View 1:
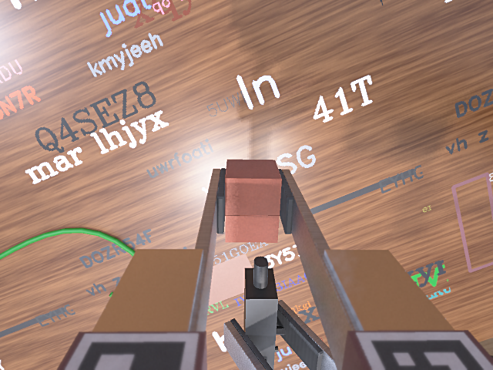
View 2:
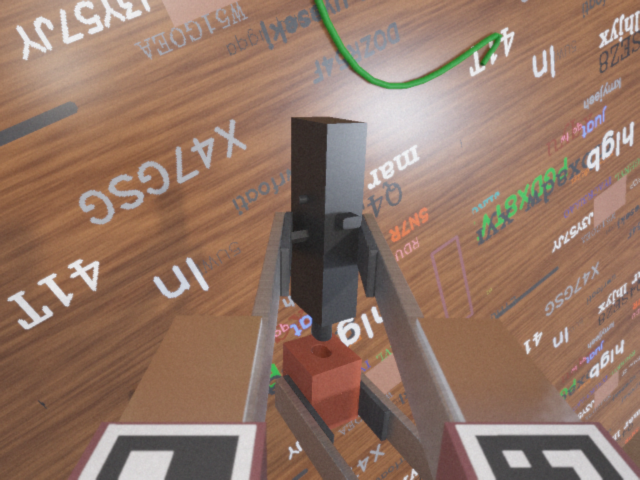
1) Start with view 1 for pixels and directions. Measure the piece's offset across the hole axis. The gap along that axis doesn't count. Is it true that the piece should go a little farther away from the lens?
Yes
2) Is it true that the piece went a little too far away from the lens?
No
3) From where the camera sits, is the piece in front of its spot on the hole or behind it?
in front
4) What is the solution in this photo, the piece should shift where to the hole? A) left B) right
A
